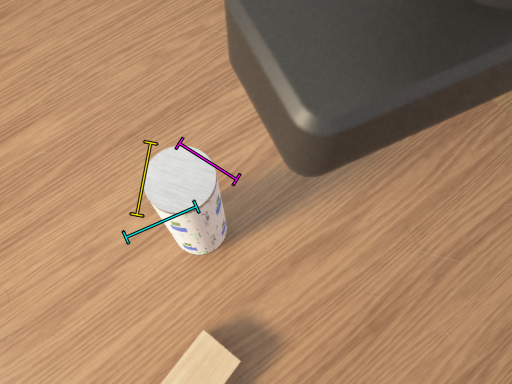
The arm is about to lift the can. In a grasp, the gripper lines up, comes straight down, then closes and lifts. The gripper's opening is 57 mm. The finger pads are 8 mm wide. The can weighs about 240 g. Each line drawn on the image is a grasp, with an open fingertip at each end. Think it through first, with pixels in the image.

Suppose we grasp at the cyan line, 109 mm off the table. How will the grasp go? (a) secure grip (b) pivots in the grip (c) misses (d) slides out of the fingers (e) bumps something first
Open fingertips: [125, 237] and [196, 206]
Way in: a finger hits the can at [190, 190].
Answer: e
